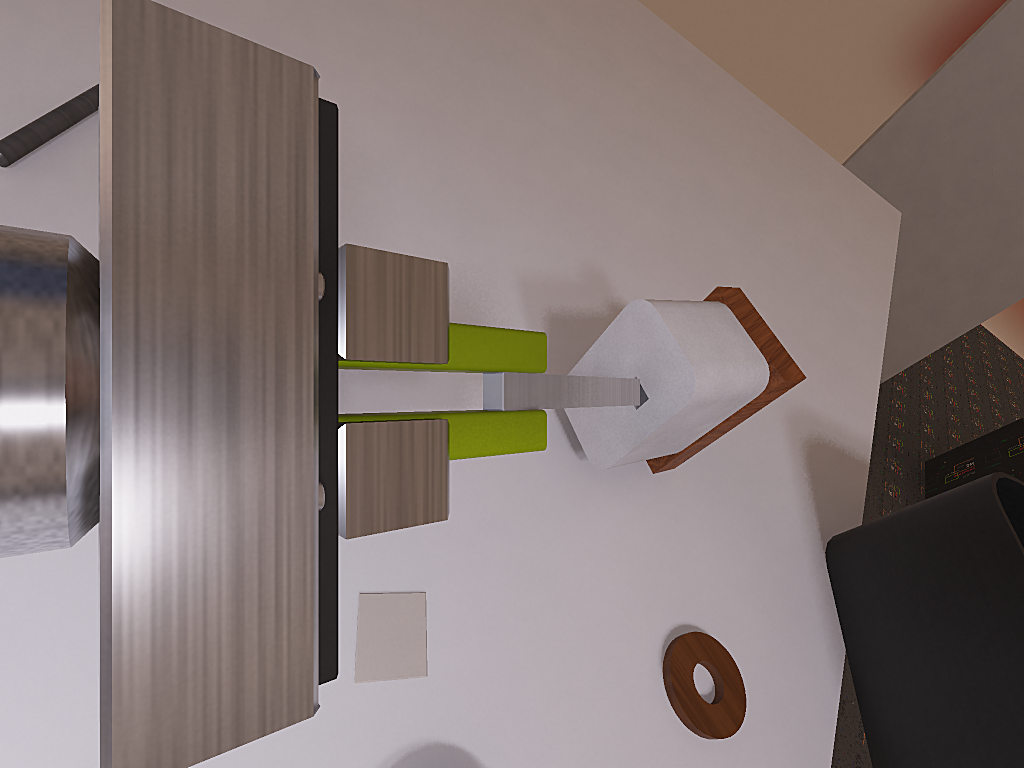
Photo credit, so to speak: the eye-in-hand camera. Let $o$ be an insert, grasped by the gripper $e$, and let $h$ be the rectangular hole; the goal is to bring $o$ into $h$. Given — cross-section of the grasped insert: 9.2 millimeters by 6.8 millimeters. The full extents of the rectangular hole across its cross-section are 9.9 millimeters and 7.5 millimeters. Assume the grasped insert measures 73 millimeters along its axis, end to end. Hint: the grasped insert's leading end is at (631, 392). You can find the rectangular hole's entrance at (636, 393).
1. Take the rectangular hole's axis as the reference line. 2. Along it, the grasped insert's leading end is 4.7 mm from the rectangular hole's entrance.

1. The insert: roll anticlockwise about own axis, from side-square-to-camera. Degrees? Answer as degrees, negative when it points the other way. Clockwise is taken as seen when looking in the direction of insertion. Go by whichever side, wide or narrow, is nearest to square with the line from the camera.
0
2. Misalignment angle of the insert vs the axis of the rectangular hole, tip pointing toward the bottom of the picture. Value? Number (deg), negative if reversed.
3
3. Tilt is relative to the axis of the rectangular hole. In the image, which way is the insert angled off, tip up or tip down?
Tip down
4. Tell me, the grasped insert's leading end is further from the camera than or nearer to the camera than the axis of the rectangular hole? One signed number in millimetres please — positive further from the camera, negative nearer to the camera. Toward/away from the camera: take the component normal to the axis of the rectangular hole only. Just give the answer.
-2.3
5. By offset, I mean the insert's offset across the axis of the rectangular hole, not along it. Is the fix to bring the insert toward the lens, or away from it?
Away from the lens, 2.3 mm.
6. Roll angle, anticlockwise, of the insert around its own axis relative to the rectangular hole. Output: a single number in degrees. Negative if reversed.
-34
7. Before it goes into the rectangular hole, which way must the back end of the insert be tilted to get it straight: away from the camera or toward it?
The back end must be tilted 18° away from the camera.
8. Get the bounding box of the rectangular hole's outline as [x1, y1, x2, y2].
[624, 376, 648, 410]
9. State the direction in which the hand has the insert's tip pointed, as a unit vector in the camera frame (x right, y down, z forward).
[0.63, 0.00, 0.77]
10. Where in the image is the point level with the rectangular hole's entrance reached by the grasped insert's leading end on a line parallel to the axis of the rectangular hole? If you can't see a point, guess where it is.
(640, 391)
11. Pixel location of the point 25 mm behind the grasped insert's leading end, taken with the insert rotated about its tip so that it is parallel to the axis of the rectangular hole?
(577, 398)
